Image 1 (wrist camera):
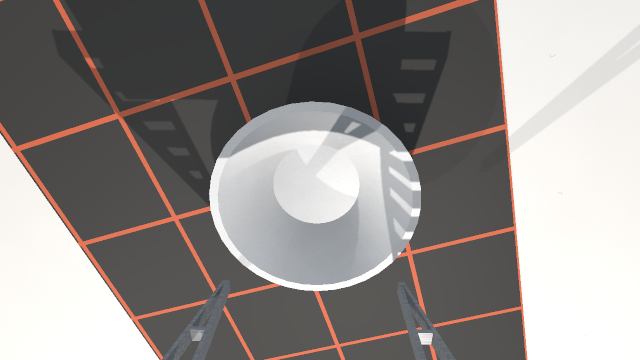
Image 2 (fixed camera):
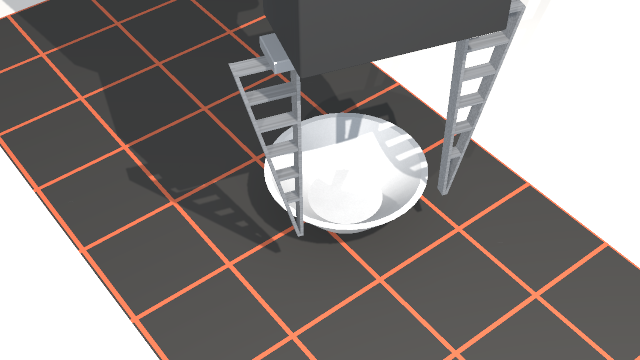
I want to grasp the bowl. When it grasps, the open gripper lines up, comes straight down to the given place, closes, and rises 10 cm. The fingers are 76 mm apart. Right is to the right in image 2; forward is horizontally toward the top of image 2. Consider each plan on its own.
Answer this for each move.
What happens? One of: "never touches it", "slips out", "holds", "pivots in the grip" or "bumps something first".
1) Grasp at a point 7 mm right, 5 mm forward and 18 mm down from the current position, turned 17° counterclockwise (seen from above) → slips out
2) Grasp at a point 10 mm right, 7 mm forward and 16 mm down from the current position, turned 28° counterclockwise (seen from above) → slips out
